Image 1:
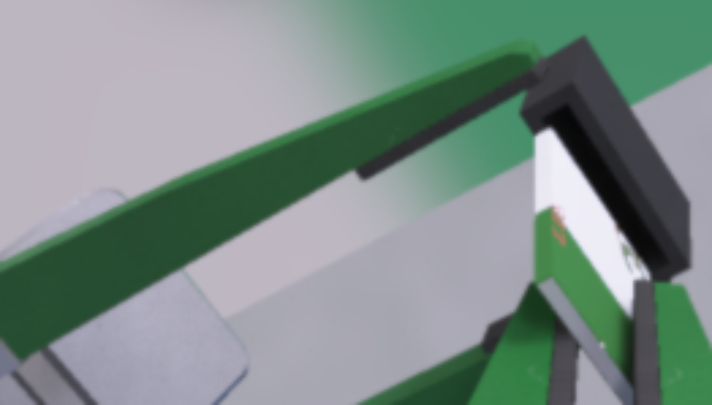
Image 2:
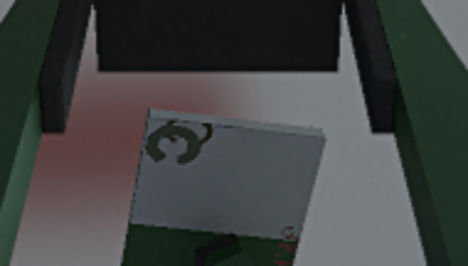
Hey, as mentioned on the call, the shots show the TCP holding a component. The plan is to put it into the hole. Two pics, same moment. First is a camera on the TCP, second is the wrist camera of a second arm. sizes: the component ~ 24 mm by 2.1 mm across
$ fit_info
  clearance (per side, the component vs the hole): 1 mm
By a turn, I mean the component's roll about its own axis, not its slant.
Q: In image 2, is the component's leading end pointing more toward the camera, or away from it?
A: Toward
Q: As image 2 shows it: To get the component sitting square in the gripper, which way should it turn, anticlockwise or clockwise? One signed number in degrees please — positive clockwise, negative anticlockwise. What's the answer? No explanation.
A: -30.8
